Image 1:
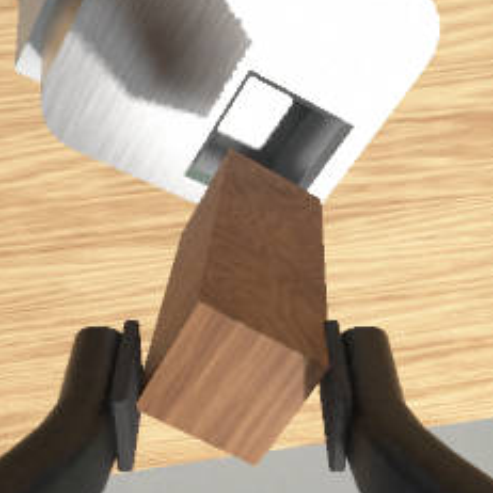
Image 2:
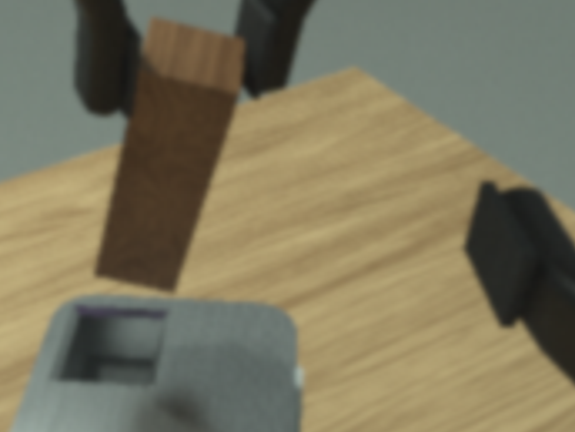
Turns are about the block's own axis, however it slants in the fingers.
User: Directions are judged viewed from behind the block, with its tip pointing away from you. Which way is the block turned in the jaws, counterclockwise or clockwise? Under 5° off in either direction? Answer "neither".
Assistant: Clockwise
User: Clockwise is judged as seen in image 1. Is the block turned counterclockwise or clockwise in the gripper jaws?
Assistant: Clockwise
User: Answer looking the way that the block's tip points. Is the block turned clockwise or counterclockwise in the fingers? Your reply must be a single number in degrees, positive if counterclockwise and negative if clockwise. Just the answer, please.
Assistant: -28.9
